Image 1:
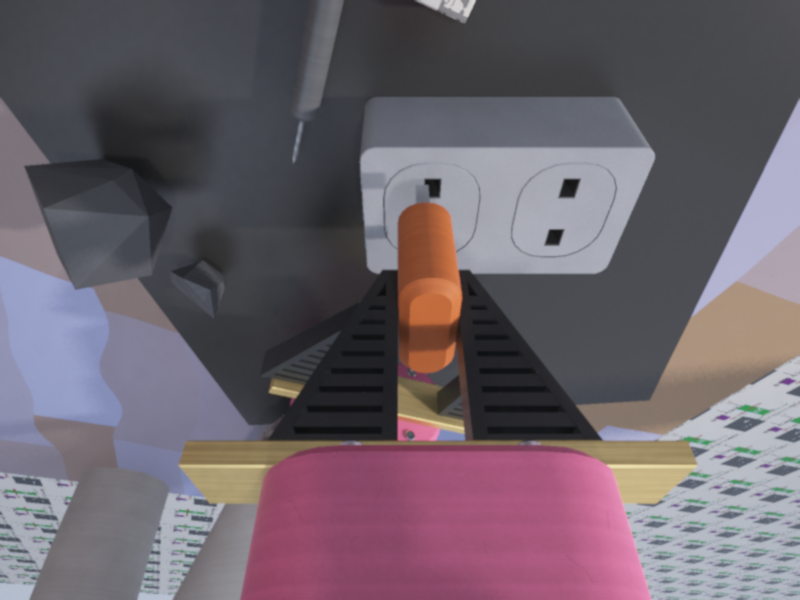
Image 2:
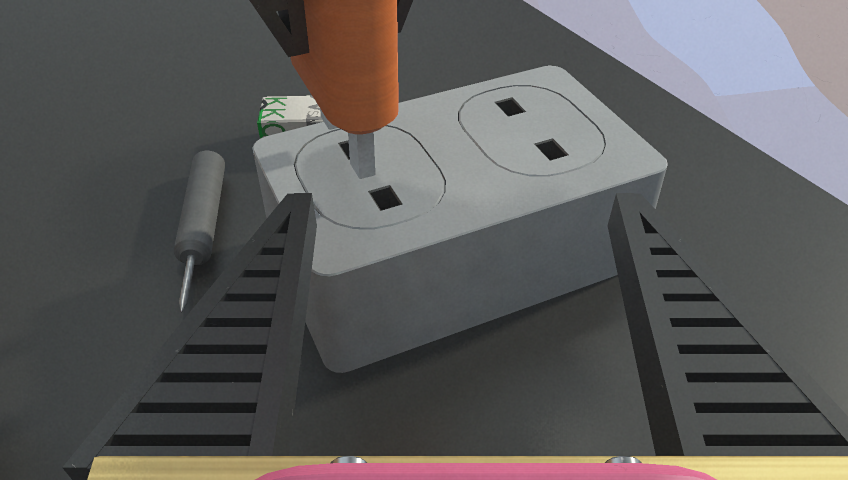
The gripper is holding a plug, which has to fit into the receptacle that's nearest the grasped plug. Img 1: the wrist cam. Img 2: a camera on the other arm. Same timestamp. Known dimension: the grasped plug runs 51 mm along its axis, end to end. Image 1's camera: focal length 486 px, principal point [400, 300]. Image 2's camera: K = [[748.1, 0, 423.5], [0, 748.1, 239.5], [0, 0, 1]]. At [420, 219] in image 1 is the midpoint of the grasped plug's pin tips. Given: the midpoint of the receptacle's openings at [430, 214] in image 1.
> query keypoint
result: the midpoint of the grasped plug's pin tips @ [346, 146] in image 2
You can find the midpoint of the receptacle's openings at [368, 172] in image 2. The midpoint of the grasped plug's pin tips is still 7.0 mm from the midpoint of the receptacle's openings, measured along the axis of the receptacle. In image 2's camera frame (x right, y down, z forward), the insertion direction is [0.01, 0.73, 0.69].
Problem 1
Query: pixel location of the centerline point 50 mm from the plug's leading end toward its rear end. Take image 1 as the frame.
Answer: [428, 334]

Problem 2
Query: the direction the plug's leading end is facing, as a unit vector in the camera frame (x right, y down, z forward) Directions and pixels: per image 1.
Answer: [-0.02, -0.75, 0.67]

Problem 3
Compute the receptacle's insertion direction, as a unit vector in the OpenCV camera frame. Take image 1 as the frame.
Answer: [0.00, -0.75, 0.67]

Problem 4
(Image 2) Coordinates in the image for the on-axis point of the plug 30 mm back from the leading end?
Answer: [338, 34]

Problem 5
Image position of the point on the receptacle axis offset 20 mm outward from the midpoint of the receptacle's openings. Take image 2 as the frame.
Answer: [363, 104]

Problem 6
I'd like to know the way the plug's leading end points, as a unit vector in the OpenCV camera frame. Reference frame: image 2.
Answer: [-0.01, 0.73, 0.68]

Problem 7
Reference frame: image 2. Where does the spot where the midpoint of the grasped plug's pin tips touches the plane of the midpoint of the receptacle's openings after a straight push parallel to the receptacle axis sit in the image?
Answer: [349, 168]

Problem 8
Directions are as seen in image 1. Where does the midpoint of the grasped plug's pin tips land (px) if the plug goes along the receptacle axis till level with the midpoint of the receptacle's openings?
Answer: [419, 206]

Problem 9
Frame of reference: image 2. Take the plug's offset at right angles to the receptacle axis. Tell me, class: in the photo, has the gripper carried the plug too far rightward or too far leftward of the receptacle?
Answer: It has carried it too far leftward.

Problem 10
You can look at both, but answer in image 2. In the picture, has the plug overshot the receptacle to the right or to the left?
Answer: It has overshot to the left.

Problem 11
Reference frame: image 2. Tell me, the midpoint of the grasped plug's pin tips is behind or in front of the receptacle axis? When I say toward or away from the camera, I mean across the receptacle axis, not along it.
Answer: behind

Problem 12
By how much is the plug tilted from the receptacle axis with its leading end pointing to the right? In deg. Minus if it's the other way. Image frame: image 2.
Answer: -1

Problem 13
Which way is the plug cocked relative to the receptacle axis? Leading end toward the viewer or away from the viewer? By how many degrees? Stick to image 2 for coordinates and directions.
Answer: 0 degrees

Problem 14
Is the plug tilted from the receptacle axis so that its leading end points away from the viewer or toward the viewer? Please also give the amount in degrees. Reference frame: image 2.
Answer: 0 degrees
